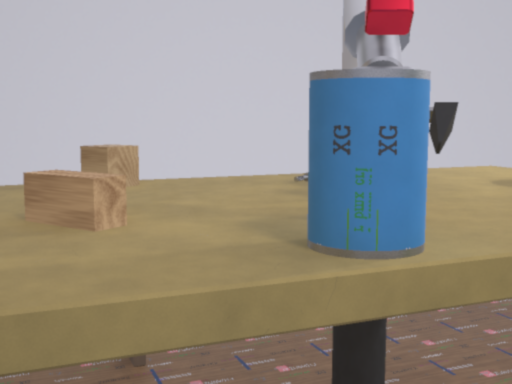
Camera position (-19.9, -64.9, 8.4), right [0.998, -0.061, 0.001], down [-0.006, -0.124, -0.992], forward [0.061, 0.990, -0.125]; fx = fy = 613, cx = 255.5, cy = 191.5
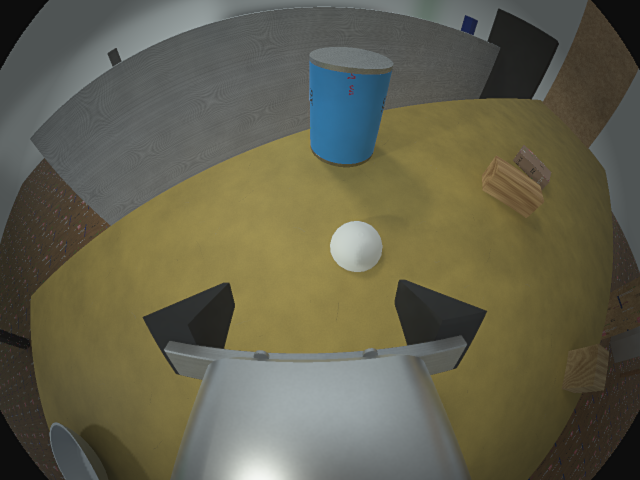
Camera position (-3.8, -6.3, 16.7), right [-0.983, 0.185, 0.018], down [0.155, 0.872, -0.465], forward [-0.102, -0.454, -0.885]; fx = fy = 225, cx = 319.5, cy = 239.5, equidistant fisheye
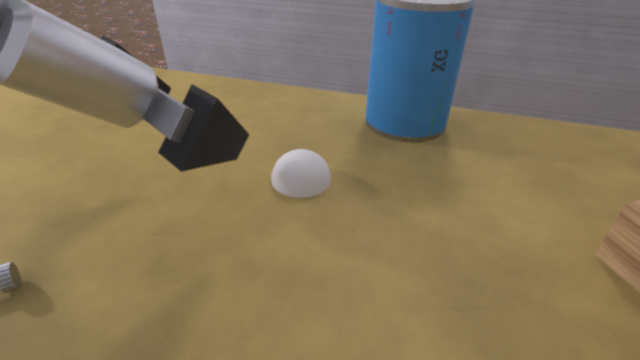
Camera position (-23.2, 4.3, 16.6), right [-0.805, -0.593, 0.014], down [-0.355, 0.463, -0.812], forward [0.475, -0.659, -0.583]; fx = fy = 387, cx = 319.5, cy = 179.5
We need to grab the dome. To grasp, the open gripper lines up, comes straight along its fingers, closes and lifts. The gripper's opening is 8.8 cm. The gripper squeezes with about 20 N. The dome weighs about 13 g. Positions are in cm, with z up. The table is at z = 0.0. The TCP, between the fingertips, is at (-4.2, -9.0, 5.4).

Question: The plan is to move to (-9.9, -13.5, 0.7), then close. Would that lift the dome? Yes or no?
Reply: Yes

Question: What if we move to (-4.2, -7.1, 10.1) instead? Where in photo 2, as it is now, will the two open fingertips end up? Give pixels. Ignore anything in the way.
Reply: (189, 312) and (454, 305)

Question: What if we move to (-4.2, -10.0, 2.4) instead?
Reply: (246, 290) and (377, 288)

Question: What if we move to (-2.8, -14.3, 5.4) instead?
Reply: (211, 217) and (348, 213)
